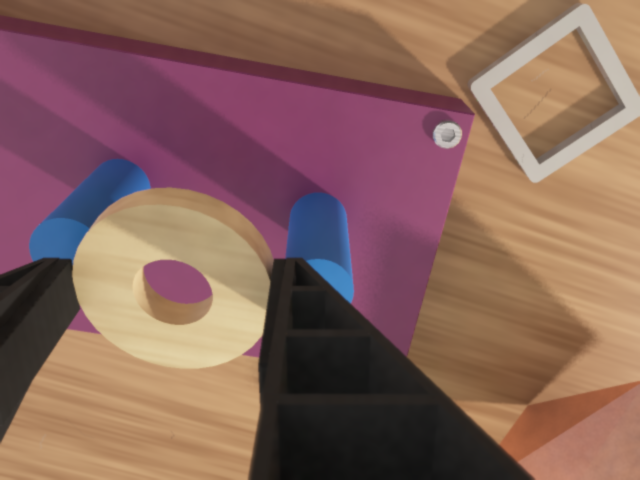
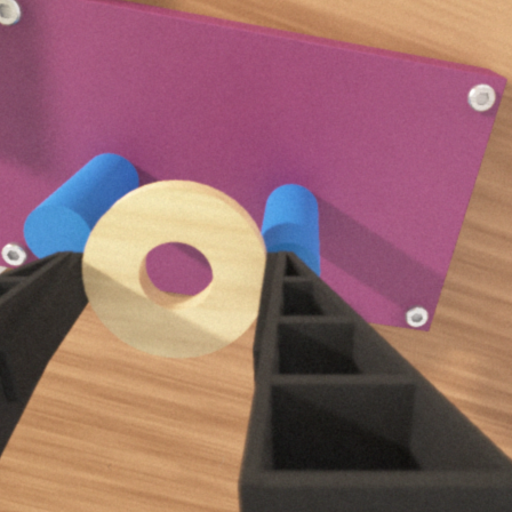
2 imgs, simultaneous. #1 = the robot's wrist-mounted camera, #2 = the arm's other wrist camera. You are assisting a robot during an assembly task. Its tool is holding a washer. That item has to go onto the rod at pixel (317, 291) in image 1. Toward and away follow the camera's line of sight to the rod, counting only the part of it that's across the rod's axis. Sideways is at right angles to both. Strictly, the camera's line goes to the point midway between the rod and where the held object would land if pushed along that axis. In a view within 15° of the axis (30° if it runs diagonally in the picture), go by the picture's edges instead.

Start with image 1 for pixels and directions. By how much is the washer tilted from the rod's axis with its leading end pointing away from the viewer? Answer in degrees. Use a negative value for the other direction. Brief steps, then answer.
If it were straight, the washer would be seen about 30° from end-on
It's seen about 37° from end-on
Its rear end leans 37 - 30 = 7° away from the viewer, so its leading end points toward the viewer
=> -7
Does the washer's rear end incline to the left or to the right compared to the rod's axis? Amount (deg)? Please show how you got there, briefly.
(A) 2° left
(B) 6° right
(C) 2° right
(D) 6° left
Leading end at x=181, y=272
10 mm back along its center line: x=167, y=304
If it were straight, that would be at x=170, y=298
The difference has a component of 1.9 px to the left
At about 5.77 px/mm, that's 1.9 / 5.77 = 0.3 mm
Its rear end leans asin(0.3 / 10) = 2° that way, so its leading end points to the right
=> A
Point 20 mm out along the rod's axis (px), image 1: x=317, y=349
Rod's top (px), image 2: x=58, y=236
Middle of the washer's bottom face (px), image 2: x=180, y=265
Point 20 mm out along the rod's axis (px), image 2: x=14, y=282
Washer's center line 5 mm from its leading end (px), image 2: x=177, y=273
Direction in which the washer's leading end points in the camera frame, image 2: [-0.06, -0.30, 0.95]
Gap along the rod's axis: 2.6 mm
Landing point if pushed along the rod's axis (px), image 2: x=183, y=259
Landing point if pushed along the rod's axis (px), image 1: x=184, y=266
